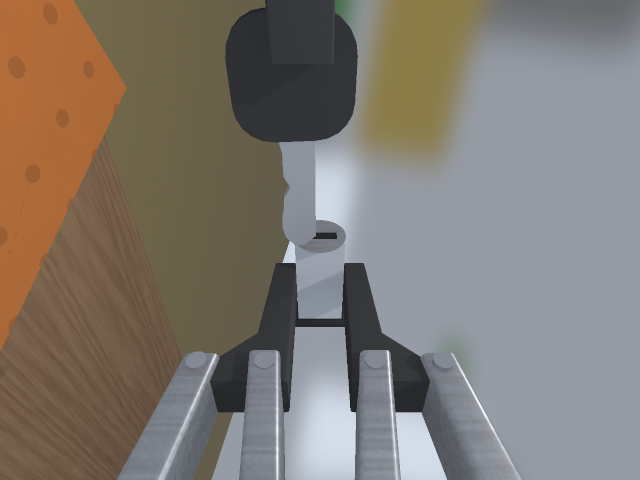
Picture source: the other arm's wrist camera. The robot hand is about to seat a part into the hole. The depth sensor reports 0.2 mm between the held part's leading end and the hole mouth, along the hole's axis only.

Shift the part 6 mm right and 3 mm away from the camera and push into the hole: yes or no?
No. Twist the part 5° clockwise, as seen from its rear end. Then make that move, and slide it straight in.
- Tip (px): [299, 242]
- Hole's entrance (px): [320, 235]
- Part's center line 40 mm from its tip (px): [293, 101]
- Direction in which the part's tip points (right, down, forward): [0.00, 0.77, 0.64]
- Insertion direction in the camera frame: [0.00, 0.77, 0.64]
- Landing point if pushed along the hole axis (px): [299, 243]
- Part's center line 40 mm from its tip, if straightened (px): [293, 101]
